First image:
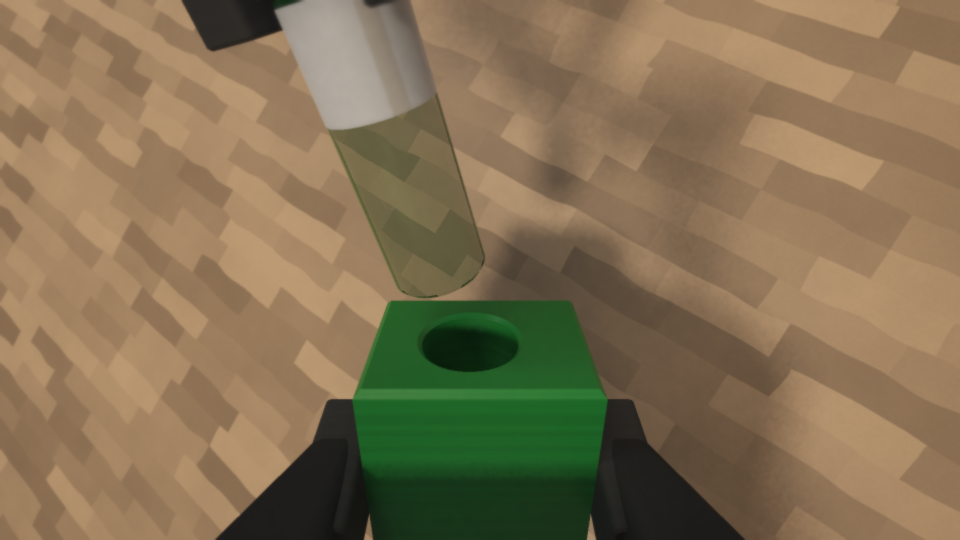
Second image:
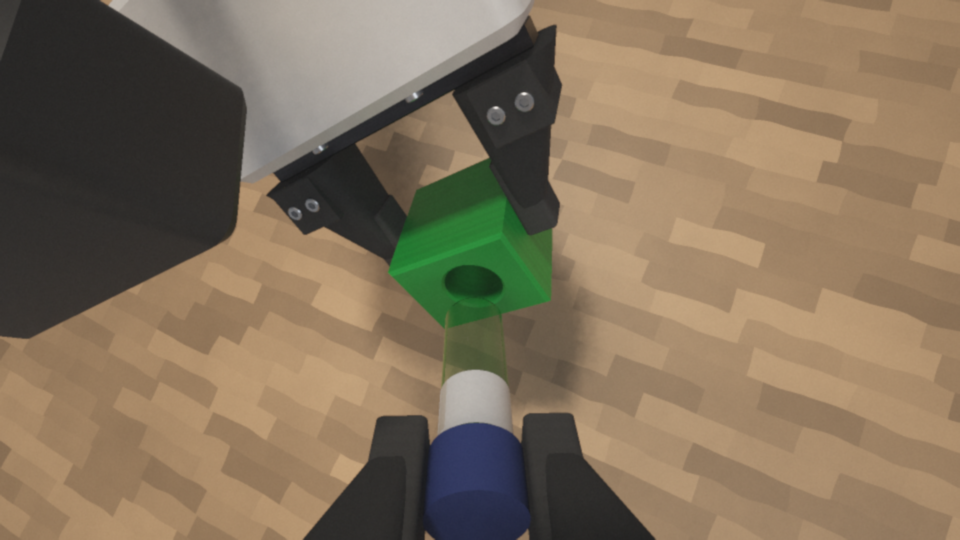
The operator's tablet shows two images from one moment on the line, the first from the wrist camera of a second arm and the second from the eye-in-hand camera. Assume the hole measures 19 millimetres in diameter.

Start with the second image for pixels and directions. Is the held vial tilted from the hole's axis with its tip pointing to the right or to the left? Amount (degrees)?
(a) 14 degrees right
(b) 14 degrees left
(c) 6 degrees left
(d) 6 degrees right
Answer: c
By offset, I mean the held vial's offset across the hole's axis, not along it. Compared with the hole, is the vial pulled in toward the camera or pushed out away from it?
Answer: Pulled in
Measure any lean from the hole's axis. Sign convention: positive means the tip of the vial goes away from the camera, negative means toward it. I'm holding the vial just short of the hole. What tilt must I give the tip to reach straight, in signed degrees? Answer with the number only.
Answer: -16
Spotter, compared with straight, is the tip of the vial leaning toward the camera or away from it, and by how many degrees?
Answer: Away from the camera, 16°
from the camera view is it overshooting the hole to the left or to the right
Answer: to the right
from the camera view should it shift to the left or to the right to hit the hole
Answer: to the left
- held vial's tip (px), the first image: [441, 271]
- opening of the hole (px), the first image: [470, 339]
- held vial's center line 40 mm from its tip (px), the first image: [350, 21]
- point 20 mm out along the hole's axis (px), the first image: [469, 244]
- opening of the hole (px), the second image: [473, 287]
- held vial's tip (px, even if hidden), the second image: [474, 318]
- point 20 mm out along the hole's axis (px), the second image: [464, 338]
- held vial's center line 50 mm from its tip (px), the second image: [476, 476]
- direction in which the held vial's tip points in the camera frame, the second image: [-0.02, -0.54, 0.84]
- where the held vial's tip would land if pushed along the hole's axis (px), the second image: [480, 276]
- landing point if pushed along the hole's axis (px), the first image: [444, 349]
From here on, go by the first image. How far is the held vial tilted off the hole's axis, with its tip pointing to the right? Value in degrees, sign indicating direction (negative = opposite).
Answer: +15
